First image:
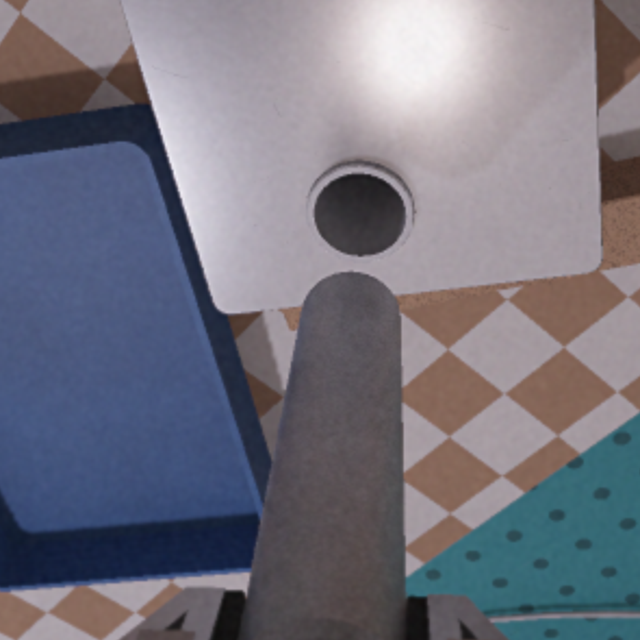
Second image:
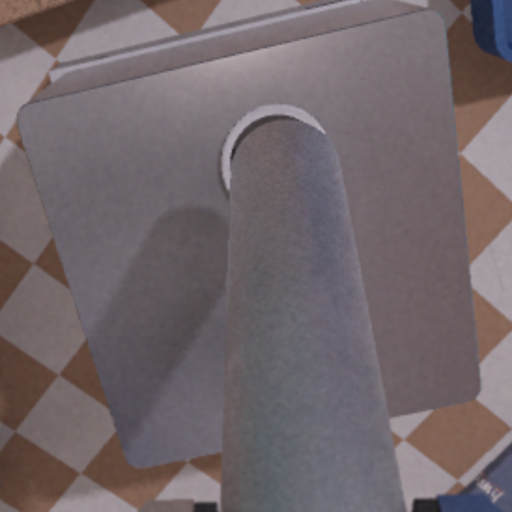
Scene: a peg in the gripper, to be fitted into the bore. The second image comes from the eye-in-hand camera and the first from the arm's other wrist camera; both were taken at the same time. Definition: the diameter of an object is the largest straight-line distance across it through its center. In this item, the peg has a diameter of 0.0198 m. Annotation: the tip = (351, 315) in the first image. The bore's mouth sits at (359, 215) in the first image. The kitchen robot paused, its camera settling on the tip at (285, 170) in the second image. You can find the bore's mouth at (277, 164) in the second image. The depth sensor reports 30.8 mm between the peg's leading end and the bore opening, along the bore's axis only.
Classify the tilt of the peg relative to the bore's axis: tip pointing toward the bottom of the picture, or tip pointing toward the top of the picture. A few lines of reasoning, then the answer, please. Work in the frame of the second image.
Tip at (285, 170)
50 mm back along its center line: (296, 315)
If it were straight, that would be at (307, 247)
The difference has a component of 71.0 px toward the bottom of the picture
At about 7.06 px/mm, that's 71.0 / 7.06 = 10.1 mm
Its tail end leans asin(10.1 / 50) = 12° that way, so its tip points toward the top of the picture
Answer: Up

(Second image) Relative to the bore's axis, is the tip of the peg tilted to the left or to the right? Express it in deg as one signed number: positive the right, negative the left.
+1

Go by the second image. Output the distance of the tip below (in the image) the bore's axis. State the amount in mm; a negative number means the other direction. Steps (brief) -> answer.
Tip at (285, 170), bore at (277, 164)
Gap along the axis ≈ 30.8 mm
Pushed straight in, it lands at (276, 140)
Its miss has a component of 24.4 px toward the top of the picture
Scale that way ≈ 4.9 px/mm
Offset = 24.4 / 4.9 = 5.0 mm
Answer: -5.0

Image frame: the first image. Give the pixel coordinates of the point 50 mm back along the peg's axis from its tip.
(340, 438)

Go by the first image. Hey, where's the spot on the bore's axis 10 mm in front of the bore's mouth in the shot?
(357, 239)

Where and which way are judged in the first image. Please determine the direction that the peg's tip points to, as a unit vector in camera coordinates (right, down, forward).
[0.02, -0.49, 0.87]

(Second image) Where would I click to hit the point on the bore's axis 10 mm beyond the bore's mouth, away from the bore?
(279, 174)

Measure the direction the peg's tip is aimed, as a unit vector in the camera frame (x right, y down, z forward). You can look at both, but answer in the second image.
[-0.01, -0.66, 0.75]

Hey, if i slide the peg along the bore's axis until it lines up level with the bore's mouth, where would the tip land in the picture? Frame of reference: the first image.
(360, 236)
